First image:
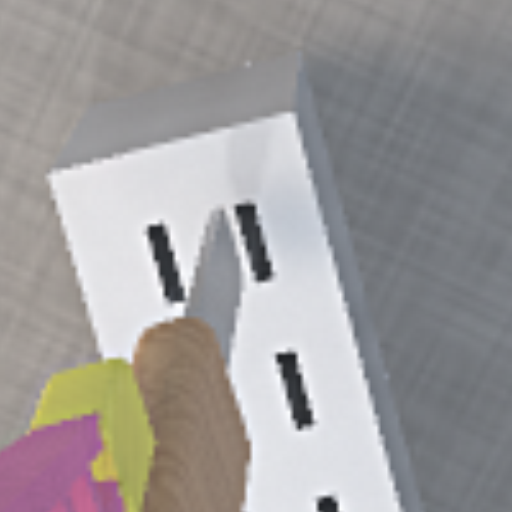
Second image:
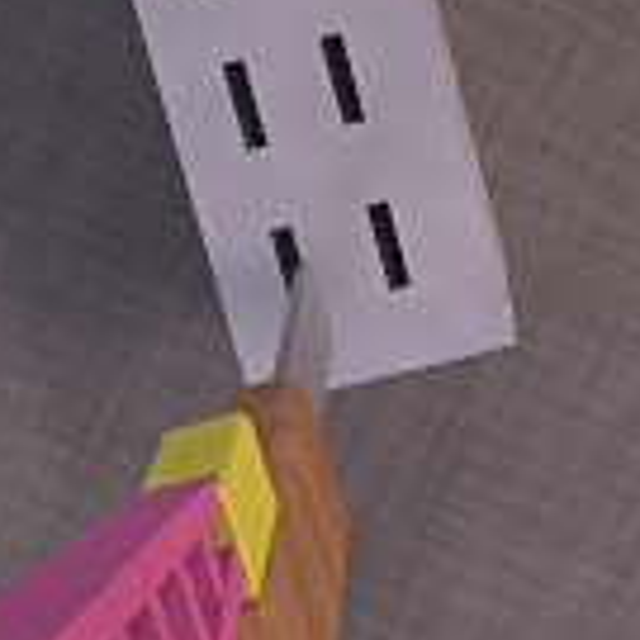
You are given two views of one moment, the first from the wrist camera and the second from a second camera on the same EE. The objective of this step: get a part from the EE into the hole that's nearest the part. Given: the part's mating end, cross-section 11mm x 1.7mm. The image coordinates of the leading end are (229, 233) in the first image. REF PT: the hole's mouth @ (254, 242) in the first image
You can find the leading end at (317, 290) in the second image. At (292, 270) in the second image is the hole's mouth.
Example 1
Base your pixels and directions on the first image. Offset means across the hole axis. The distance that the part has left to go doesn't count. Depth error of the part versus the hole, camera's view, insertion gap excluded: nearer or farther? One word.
nearer
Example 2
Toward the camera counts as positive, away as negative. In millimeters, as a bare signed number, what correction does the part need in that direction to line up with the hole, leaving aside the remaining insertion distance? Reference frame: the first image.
-1
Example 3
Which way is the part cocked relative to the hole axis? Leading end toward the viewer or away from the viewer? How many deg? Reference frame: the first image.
0°
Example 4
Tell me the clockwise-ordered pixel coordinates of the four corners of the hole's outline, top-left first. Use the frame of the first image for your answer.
(233, 205), (253, 200), (274, 279), (255, 283)
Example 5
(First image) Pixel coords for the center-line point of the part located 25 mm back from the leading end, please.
(218, 284)
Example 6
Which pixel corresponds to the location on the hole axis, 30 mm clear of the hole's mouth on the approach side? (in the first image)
(243, 304)
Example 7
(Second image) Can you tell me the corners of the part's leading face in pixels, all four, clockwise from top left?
(304, 261), (310, 259), (329, 319), (323, 321)
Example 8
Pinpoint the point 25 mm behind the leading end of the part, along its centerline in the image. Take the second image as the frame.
(307, 345)
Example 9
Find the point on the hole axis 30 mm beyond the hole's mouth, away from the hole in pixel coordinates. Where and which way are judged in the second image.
(278, 334)
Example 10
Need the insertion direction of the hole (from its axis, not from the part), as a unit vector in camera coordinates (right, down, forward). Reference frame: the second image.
[0.07, -0.23, 0.97]
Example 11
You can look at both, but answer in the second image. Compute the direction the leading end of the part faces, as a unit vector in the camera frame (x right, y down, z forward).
[0.07, -0.23, 0.97]
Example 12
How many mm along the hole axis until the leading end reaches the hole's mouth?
3 mm
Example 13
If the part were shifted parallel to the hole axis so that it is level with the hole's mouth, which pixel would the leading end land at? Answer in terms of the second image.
(318, 285)
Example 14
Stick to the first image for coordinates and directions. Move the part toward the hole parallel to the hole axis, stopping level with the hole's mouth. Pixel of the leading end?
(230, 228)
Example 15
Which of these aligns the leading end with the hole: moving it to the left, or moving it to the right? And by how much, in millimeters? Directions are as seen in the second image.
left, 4 mm
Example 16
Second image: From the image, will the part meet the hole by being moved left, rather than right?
Yes
